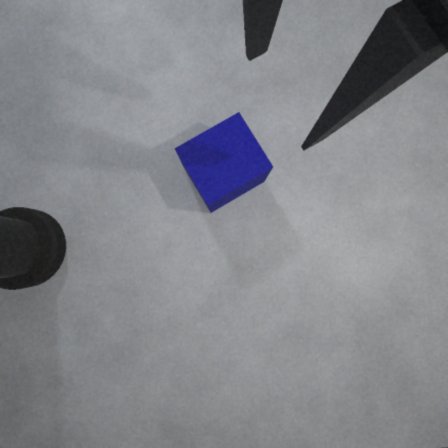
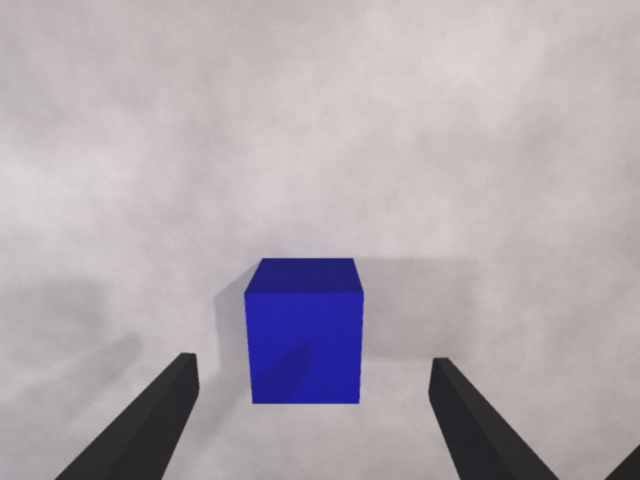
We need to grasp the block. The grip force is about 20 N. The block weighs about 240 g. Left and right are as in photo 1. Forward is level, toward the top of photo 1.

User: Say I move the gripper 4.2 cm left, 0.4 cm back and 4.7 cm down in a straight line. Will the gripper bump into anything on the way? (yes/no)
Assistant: no
